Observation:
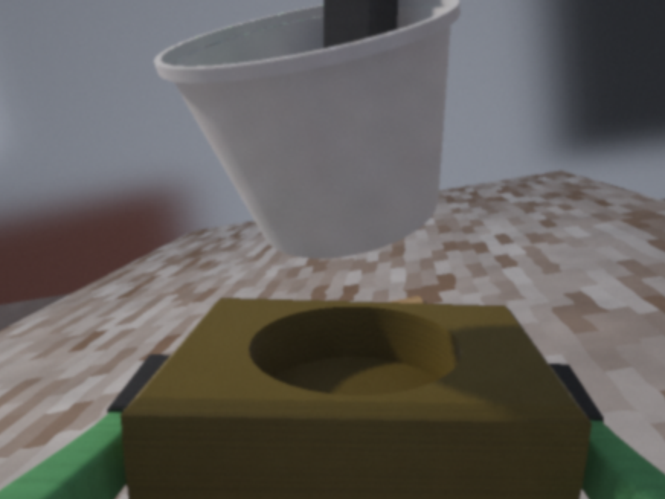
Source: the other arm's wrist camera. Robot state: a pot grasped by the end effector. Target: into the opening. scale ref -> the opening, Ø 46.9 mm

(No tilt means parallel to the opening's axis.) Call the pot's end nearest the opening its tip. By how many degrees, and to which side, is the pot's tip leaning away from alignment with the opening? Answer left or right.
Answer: 12.8 degrees, right
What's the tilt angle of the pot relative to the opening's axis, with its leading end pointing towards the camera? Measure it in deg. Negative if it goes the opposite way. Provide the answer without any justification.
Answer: -17.2
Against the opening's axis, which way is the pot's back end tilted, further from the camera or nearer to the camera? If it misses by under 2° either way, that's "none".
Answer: Nearer
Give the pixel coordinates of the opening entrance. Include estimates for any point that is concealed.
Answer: (356, 342)
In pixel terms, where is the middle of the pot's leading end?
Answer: (350, 209)
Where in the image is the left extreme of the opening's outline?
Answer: (250, 340)
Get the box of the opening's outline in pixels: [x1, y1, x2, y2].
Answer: [249, 306, 461, 395]
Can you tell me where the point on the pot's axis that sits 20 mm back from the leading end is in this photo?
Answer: (329, 118)
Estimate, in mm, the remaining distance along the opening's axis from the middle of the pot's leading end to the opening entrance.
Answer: 30 mm
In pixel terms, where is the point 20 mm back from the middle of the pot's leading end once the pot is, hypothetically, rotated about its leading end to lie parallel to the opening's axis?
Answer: (353, 112)
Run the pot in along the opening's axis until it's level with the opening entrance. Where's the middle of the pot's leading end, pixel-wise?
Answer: (347, 339)
